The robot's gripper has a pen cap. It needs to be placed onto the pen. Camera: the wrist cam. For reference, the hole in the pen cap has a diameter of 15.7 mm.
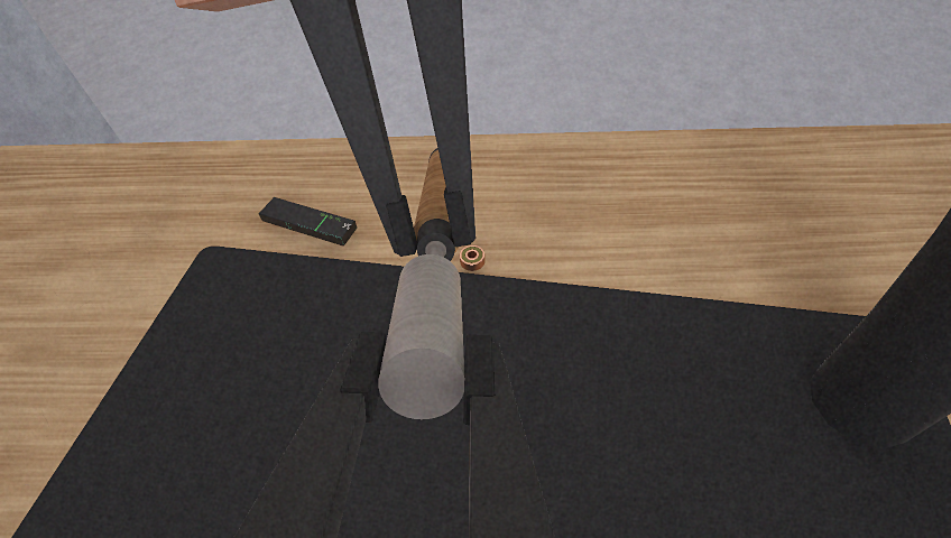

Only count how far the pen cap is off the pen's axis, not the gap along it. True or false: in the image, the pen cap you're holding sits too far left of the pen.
True
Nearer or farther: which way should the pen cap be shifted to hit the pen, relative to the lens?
Farther
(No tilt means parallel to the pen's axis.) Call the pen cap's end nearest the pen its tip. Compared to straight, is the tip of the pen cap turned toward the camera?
No
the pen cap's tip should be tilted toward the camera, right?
yes
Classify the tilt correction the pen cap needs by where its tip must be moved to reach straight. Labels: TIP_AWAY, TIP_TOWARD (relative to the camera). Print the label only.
TIP_TOWARD
